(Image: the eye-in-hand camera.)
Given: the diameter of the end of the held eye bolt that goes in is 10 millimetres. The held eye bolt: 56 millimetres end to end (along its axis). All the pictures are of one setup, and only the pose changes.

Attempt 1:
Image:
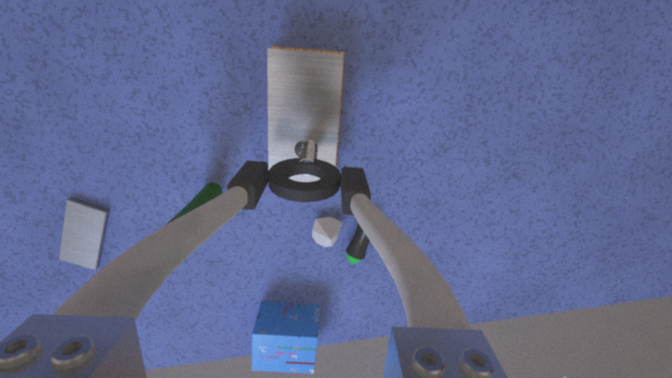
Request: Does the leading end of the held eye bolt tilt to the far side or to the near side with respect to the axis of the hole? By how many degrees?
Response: Near side, 7.4°
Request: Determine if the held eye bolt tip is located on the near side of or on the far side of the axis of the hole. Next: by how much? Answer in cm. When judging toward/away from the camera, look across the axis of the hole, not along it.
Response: Near side, 0.34 cm
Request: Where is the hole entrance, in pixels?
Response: (303, 149)
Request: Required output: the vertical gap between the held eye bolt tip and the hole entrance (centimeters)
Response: 0.40 cm

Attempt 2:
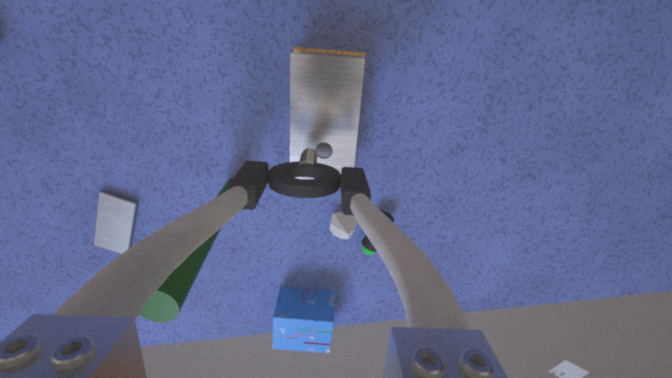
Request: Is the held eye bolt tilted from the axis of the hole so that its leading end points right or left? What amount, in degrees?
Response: Left, 0.8°
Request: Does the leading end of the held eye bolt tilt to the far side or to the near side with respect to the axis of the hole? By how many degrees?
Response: Far side, 5.3°
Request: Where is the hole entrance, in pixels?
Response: (323, 150)
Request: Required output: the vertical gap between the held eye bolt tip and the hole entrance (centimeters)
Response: 0.93 cm

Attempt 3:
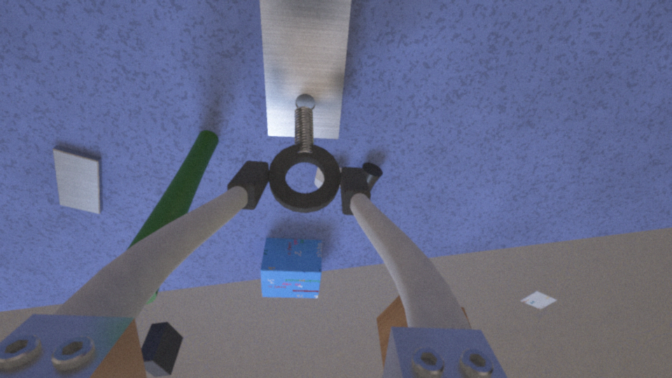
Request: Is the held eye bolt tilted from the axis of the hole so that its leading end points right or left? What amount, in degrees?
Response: Left, 5.2°
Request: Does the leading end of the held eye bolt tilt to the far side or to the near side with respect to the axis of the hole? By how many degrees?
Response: Near side, 27.3°
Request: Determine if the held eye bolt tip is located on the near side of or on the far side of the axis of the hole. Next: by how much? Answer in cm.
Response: Far side, 0.17 cm
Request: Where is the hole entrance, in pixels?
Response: (305, 103)
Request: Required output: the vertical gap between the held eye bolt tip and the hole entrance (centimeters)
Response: 0.63 cm
